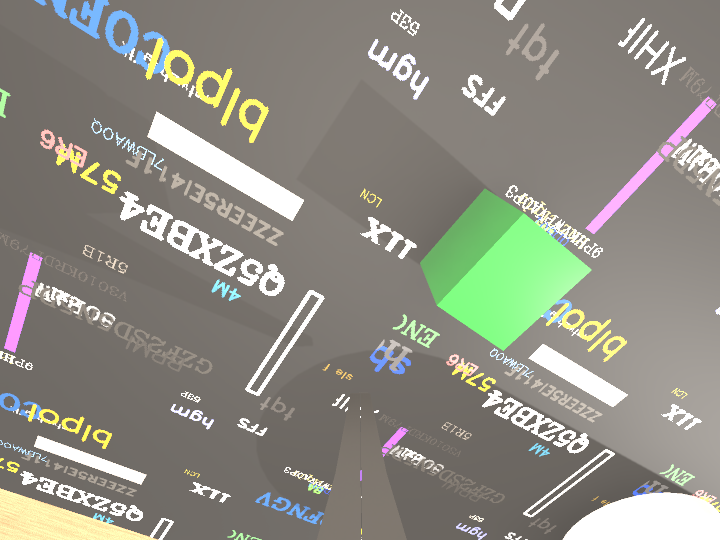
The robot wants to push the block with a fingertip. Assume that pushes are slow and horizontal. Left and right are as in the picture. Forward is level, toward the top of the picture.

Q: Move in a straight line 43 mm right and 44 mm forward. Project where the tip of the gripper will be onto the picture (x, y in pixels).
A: (491, 292)

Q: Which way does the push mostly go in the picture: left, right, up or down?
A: right

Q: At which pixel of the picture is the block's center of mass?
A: (493, 265)

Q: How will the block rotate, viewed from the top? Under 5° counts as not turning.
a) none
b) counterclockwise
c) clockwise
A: b
